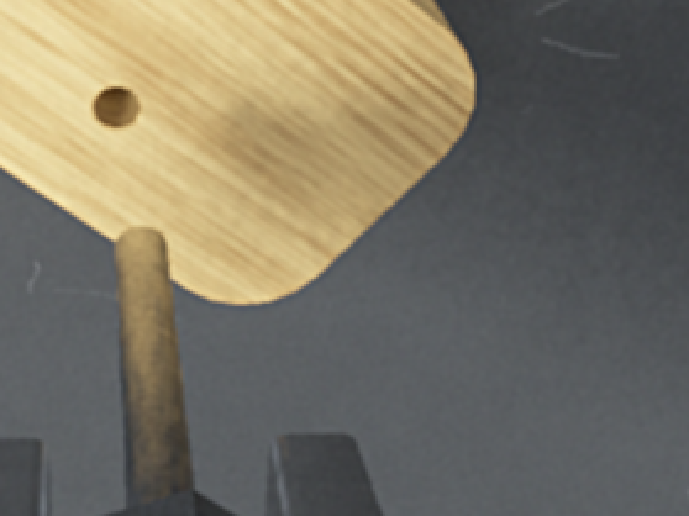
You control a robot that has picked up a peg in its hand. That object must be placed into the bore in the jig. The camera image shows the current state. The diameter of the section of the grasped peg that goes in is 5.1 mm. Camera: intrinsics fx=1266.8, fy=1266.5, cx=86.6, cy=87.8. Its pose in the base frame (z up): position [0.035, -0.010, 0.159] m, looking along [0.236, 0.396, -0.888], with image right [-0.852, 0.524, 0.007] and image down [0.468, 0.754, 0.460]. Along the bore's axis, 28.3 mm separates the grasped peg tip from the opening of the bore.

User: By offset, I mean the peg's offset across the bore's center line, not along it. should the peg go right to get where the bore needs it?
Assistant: no

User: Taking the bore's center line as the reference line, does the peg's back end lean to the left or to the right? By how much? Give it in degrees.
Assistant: 0°

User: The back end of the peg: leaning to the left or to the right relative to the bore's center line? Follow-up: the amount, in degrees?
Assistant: 0°

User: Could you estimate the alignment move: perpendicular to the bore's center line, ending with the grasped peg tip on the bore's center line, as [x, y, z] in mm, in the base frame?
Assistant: [1.5, -0.5, 0.0]

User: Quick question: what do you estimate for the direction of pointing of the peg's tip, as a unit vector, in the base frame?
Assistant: [0.00, 0.00, -1.00]

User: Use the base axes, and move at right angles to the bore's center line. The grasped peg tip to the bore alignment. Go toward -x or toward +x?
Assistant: +x

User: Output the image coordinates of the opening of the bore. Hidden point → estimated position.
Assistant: (116, 108)

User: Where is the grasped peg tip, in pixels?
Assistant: (141, 245)

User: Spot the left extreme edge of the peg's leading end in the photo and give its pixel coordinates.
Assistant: (114, 247)

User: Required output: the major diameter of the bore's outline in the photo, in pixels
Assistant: 48 px

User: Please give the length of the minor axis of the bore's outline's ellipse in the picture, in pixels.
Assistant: 42 px

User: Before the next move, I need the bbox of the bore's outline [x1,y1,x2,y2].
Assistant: [92, 87, 140, 129]

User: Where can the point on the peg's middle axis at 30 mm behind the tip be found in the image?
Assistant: (159, 475)

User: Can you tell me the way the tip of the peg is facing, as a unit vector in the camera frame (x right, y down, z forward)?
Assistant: [-0.01, -0.46, 0.89]

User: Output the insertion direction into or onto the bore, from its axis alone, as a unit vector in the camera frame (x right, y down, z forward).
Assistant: [-0.01, -0.46, 0.89]

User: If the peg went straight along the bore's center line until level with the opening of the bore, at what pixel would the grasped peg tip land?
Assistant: (129, 106)
